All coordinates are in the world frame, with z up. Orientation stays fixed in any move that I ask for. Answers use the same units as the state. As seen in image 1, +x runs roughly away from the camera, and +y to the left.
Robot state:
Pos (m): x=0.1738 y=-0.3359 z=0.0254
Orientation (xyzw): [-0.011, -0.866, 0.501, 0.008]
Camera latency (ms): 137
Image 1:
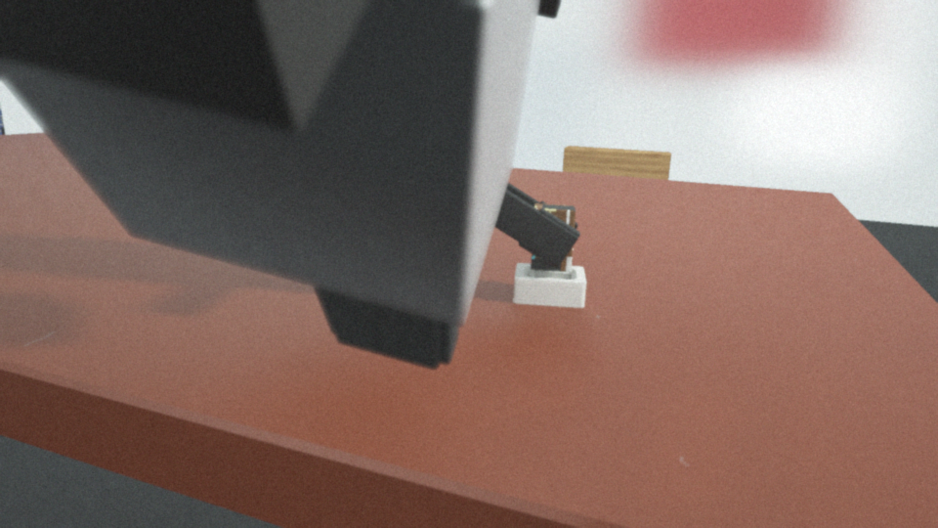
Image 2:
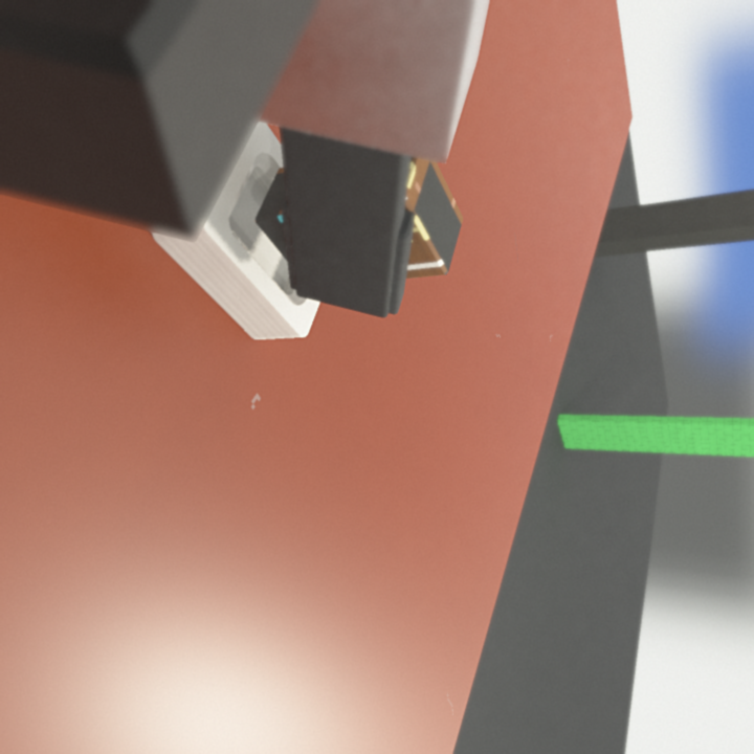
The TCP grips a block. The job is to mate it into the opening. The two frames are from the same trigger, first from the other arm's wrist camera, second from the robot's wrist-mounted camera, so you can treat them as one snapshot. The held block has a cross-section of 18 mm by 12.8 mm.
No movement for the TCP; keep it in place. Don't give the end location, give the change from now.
x=0.0000 y=0.0000 z=0.0000
